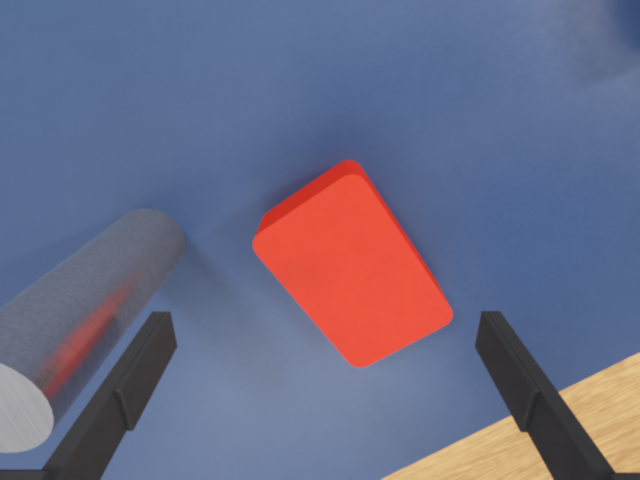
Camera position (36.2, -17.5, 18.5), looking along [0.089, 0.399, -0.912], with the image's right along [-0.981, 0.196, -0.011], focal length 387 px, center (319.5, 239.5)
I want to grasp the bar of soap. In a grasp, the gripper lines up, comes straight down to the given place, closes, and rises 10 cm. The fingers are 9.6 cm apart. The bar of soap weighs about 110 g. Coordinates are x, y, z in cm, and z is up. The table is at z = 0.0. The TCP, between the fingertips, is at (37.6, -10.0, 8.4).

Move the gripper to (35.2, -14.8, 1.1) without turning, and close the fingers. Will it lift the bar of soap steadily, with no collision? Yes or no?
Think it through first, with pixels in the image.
Open fingertips: (249, 129) and (470, 128)
Their height above the table: 1.1 cm
Way in: clear.
Between the pads: nothing. They close 0.9 cm to the side of it.
Answer: No
